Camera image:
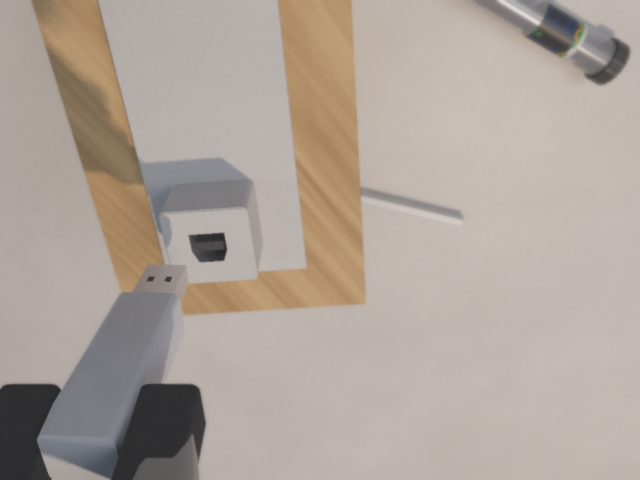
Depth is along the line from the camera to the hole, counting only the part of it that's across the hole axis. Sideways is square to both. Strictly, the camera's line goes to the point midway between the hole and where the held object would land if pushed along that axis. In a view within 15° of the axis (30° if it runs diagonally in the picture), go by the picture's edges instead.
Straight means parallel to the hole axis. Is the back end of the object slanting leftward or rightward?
It slants leftward.
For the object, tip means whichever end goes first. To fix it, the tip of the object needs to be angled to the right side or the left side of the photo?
It needs to be angled to the left side.
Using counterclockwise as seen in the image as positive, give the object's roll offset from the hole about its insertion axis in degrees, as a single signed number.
-5
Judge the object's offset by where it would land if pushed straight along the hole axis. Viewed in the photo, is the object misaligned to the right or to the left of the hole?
Left
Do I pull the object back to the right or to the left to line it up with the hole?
right
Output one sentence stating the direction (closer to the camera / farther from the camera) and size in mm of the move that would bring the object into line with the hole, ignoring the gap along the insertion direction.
Move it 3.0 mm closer to the camera.
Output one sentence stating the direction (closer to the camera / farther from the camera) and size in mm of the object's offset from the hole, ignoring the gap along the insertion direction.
The object is 3.0 mm farther from the camera.
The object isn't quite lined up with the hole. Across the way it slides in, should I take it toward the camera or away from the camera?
toward
